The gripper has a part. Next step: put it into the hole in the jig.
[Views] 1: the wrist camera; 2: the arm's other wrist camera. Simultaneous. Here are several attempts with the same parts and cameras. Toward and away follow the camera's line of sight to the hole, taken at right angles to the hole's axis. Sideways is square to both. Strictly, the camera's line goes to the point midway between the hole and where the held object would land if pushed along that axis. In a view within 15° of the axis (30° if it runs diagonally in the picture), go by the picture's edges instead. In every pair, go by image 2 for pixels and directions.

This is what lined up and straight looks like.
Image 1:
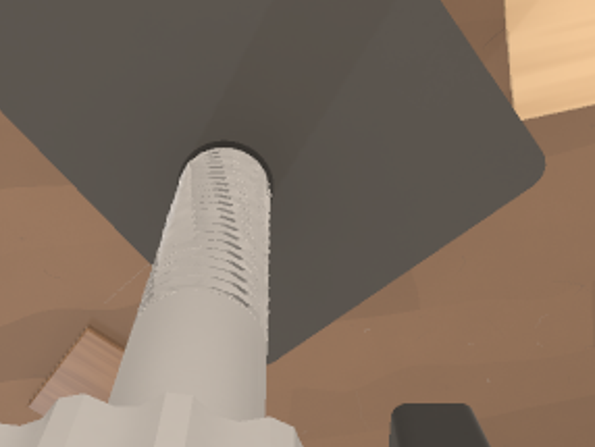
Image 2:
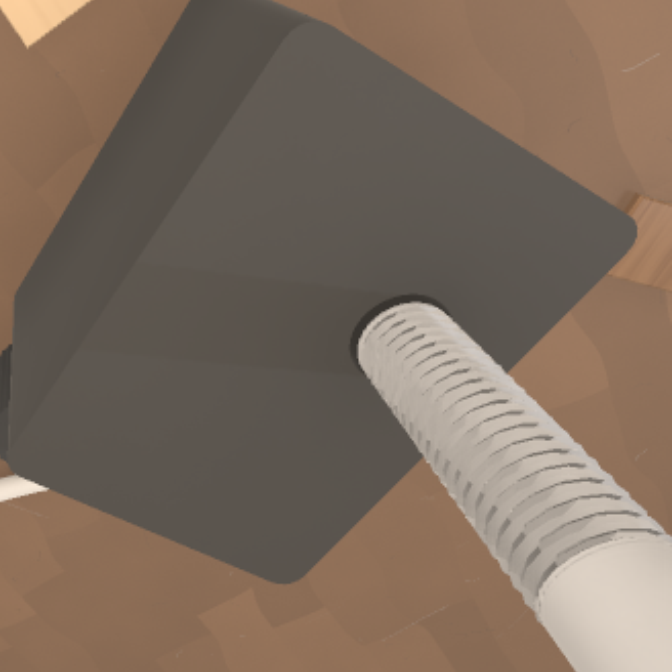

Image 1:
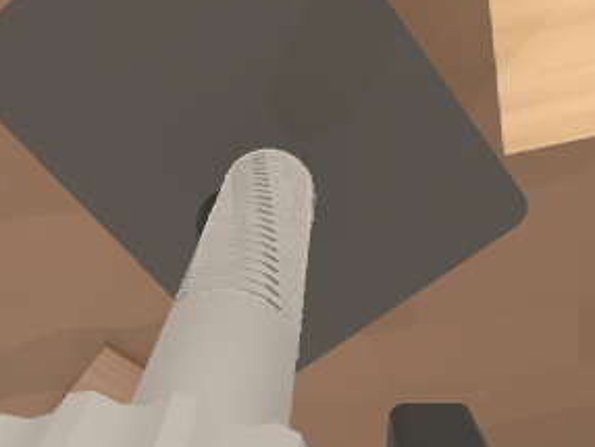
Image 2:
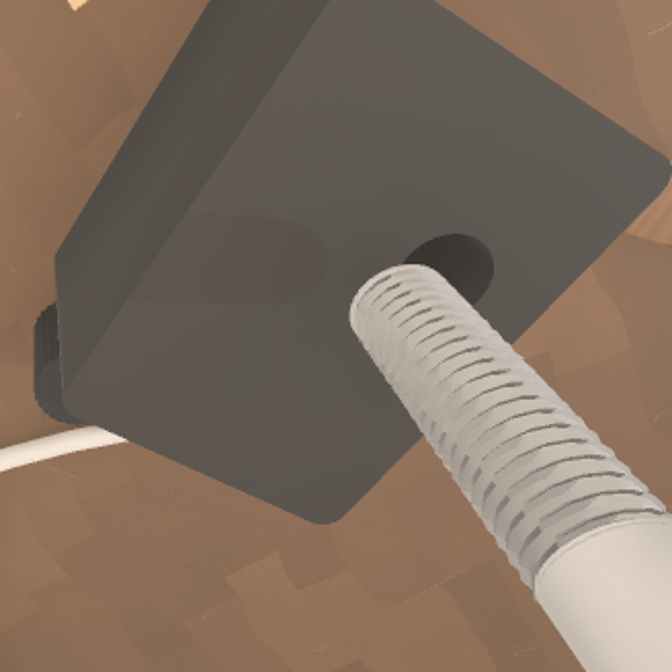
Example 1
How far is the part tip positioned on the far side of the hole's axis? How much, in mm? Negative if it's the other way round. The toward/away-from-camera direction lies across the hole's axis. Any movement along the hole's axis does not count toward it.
-10.6
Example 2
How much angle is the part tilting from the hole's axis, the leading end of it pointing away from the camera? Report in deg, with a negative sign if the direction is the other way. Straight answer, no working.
-4
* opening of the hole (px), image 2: [443, 278]
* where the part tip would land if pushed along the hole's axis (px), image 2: [368, 273]

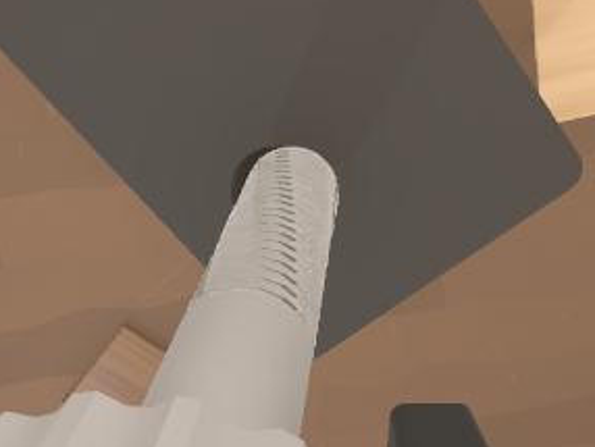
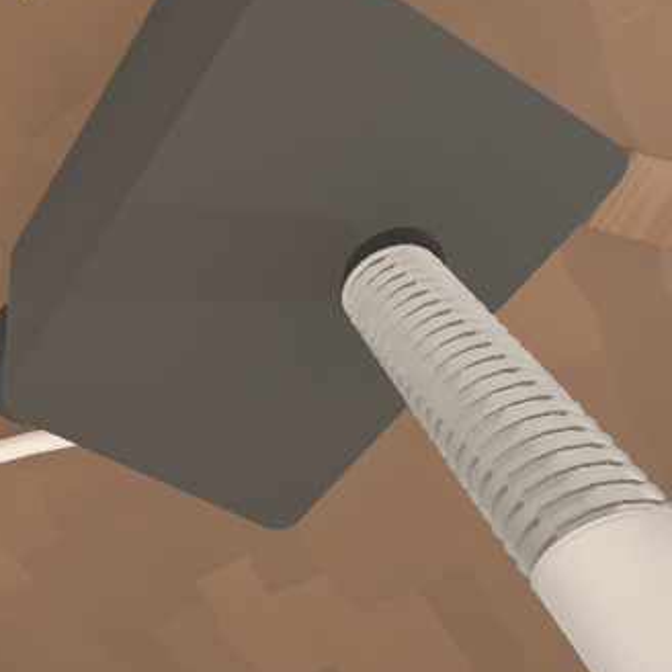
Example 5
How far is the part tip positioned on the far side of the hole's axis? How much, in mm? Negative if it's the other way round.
-4.0
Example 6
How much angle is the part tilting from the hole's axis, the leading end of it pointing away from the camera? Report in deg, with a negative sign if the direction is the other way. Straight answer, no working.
-7
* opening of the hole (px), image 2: [393, 274]
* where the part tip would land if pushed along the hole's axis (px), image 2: [371, 265]
